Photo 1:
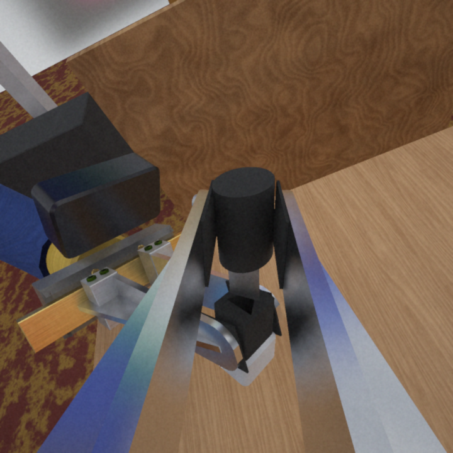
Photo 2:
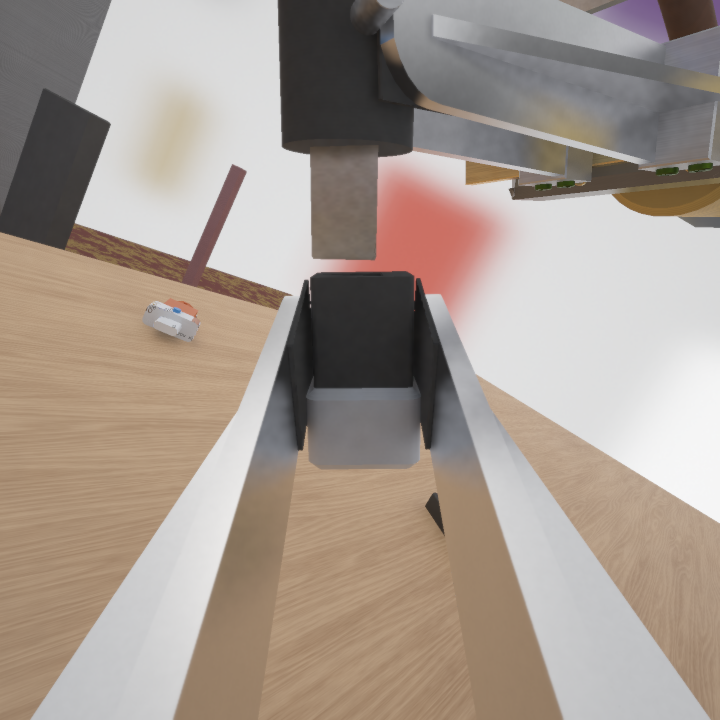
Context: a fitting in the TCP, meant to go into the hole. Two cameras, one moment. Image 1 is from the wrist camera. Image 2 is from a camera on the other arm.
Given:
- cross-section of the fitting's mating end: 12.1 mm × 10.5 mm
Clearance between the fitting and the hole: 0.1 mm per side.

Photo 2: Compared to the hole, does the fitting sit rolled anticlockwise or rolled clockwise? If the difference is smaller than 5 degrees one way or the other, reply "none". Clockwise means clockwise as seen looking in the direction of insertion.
anticlockwise
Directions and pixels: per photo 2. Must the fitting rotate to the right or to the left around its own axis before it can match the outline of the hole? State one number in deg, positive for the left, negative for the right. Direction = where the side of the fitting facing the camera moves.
+18
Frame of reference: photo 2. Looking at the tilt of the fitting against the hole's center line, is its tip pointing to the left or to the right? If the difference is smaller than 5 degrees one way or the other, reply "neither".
neither
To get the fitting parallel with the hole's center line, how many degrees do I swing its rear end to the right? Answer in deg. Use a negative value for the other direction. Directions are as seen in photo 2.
-1
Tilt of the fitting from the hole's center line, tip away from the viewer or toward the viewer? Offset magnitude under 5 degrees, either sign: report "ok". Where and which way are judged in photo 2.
ok
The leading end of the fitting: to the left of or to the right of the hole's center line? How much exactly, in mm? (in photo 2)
left, 2.7 mm
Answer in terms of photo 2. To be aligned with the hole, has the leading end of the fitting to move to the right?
yes
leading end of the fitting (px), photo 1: (247, 291)
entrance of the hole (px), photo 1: (244, 301)
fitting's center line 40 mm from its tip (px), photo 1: (244, 200)
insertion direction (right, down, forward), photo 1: [0.04, 0.86, 0.52]
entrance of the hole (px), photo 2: (362, 274)
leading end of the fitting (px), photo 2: (347, 258)
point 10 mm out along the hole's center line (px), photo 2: (361, 219)
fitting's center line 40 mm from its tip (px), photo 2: (348, 16)
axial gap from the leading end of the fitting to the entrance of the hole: 2.9 mm
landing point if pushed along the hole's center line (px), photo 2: (348, 274)
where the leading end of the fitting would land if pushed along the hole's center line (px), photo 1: (247, 296)
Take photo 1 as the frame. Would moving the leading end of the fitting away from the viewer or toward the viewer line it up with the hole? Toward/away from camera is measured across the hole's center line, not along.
toward
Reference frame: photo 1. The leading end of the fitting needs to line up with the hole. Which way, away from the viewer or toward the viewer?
toward
